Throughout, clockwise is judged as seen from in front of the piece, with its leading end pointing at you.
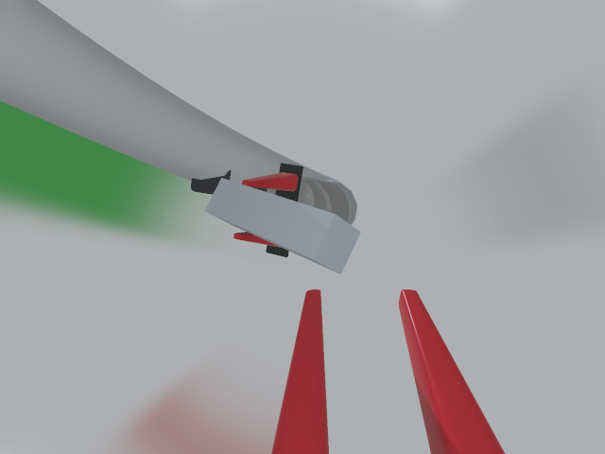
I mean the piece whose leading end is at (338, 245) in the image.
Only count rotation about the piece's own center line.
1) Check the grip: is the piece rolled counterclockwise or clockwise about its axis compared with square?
clockwise
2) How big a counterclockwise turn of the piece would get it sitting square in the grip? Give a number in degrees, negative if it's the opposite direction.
20
